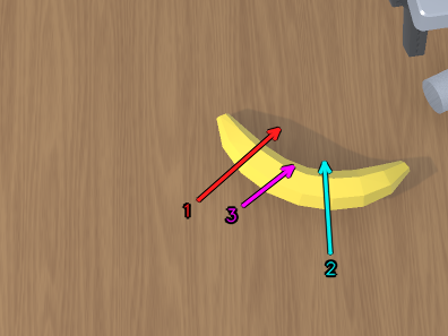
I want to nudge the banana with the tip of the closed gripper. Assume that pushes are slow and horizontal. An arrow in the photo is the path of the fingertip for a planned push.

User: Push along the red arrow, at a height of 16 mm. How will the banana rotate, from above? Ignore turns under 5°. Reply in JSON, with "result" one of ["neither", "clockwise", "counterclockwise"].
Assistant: {"result": "clockwise"}
